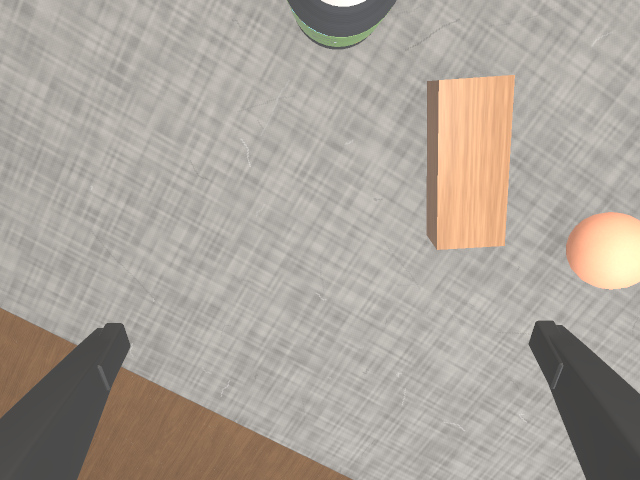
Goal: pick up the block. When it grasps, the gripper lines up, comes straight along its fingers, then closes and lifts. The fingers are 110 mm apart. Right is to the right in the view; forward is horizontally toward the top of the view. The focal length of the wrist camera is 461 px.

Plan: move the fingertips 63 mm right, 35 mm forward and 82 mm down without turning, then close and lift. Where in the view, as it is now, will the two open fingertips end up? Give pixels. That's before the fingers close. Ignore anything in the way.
[346, 163] and [612, 160]

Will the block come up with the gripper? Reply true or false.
false

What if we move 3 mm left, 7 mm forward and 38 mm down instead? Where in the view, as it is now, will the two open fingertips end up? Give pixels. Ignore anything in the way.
[160, 263] and [477, 260]

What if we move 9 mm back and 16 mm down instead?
[152, 334] and [505, 332]

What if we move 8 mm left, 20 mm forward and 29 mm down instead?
[131, 232] and [475, 229]

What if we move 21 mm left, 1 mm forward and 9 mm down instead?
[69, 315] and [446, 313]

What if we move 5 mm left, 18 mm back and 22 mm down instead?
[147, 350] and [481, 349]

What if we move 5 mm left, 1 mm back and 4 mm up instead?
[104, 343] and [517, 341]
